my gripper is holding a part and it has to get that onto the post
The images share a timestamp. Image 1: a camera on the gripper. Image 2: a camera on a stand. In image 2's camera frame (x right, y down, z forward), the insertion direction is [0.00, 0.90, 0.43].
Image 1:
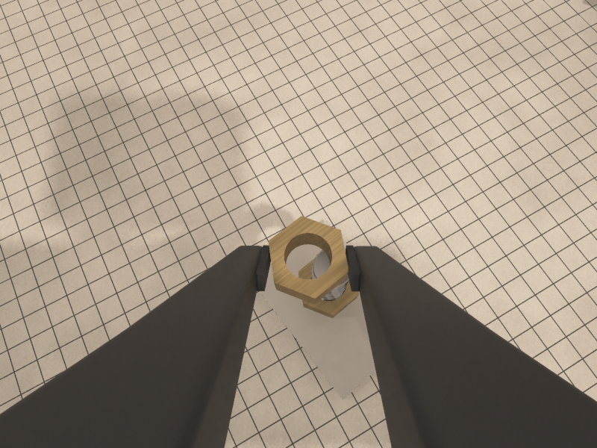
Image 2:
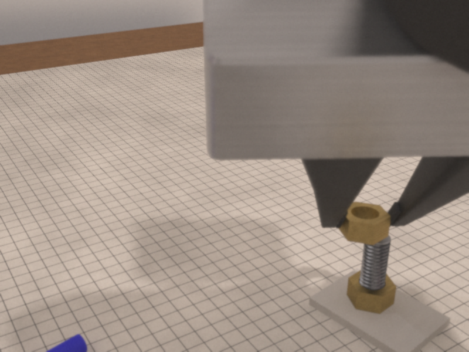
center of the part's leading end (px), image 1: [307, 265]
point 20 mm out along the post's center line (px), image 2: [383, 197]
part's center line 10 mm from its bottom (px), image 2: [365, 213]
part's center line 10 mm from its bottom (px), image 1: [308, 255]
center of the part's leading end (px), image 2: [362, 232]
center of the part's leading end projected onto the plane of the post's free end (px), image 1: [307, 267]
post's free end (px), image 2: [377, 236]
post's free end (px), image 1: [332, 267]

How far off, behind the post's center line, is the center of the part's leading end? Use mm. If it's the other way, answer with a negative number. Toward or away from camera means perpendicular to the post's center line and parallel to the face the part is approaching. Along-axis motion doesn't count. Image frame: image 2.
-2.2

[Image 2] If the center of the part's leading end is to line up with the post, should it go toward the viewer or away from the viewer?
away
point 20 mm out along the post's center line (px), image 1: [337, 249]

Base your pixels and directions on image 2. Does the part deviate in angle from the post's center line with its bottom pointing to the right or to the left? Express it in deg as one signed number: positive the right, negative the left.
0.2
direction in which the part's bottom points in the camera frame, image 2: [-0.01, 0.91, 0.41]
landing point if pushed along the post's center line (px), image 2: [362, 236]
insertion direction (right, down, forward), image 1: [0.02, 0.32, 0.95]
